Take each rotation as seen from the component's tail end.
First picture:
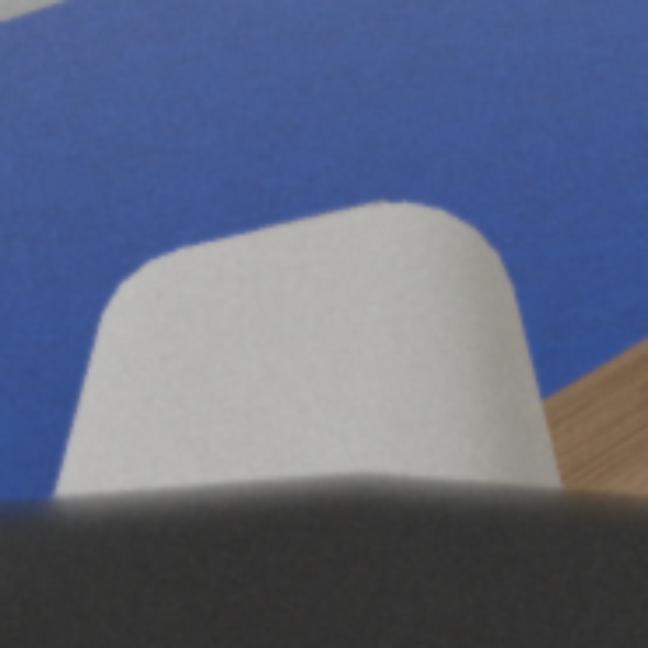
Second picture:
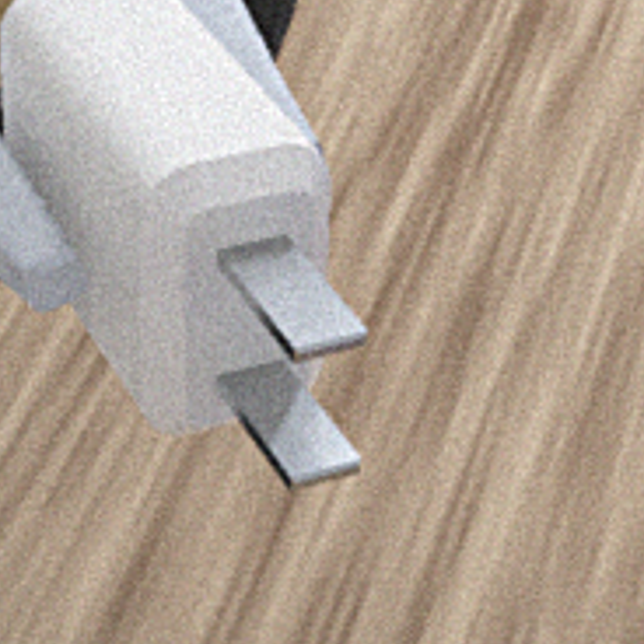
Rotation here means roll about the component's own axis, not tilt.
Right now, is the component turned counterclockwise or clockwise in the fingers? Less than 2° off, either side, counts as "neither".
counterclockwise
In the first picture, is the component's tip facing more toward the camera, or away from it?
away
